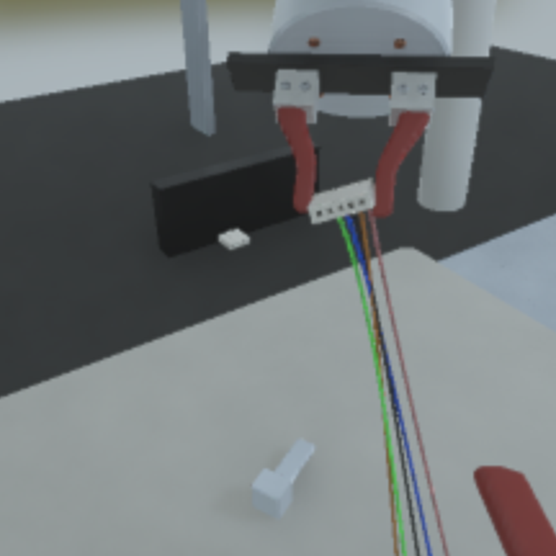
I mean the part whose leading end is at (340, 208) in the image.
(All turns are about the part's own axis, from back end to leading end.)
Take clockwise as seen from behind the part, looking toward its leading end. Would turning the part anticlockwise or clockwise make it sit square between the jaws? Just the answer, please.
anticlockwise

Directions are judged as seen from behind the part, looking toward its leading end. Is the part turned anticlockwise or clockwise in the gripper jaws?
clockwise
